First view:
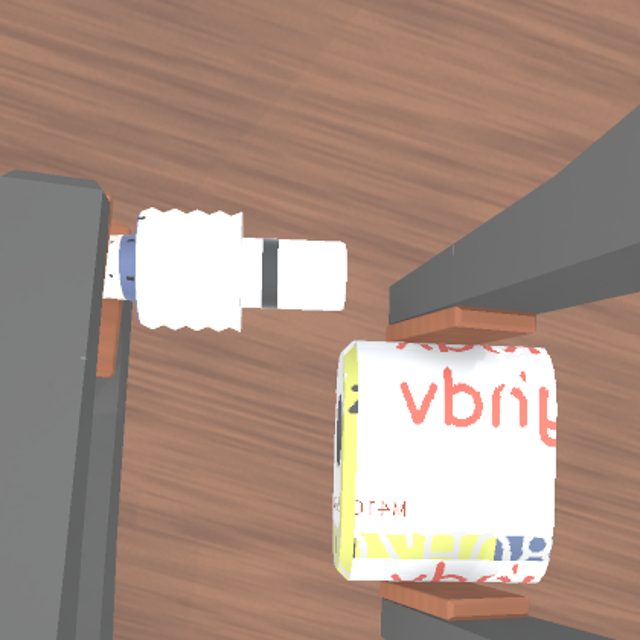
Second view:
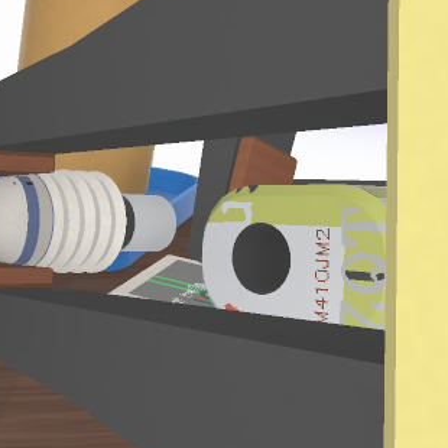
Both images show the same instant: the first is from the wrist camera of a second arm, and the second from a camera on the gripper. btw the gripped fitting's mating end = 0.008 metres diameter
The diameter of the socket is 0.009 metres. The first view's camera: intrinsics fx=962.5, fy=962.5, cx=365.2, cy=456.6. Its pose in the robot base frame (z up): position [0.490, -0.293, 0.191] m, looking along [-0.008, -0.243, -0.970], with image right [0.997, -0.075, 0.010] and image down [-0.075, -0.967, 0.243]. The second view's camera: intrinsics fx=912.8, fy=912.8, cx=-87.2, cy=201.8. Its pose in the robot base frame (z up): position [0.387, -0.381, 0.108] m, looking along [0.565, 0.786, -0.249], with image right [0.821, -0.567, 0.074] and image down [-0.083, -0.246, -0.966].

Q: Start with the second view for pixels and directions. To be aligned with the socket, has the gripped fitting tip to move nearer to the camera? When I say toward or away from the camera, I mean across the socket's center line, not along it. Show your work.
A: The second view: leading end at (156, 223), socket at (260, 258)
The first view: leading end at (343, 276), socket at (339, 430)
Let g be the gap along the axis, d the offset away from the second view's camera, and s the offset downward in the second view
s ≈ -4.6 mm
In the second view it looks 13.6 mm out along the axis: 0.65 g + 0.76 d + 0.02 s = 13.6
In the first view it looks 0.0 mm out along the axis: 1.0 g + 0.07 s = 0.0
Solving: g = 0.3 mm, d = 17.7 mm
Answer: yes
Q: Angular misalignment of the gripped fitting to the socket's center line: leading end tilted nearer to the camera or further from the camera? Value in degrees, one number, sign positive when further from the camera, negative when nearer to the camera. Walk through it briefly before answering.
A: Leading end at (156, 223)
20 mm back along its center line: (43, 220)
If it were straight, that would be at (43, 221)
The difference has a component of 0.5 px nearer to the camera
At about 4.62 px/mm, that's 0.5 / 4.62 = 0.1 mm
Its back end leans asin(0.1 / 20) = 0° that way
Answer: 0
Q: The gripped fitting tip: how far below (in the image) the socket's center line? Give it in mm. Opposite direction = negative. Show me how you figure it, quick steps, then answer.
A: Leading end at (156, 223), socket at (260, 258)
Gap along the axis ≈ 0.2 mm
Pushed straight in, it lands at (157, 223)
Its miss has a component of 34.2 px toward the top of the picture
Scale that way ≈ 7.49 px/mm
Offset = 34.2 / 7.49 = 4.6 mm
Answer: -4.6
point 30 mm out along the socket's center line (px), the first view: (87, 423)
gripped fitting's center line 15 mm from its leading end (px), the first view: (215, 271)
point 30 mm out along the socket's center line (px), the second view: (69, 260)
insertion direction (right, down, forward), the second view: [0.88, 0.02, 0.48]
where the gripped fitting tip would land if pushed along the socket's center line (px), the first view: (345, 276)
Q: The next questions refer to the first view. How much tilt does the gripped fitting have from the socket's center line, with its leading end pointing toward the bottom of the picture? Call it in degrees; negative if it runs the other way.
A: 0
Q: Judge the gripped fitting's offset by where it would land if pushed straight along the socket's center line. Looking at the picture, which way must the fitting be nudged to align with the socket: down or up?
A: Down
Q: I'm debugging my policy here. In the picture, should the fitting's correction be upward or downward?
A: Downward
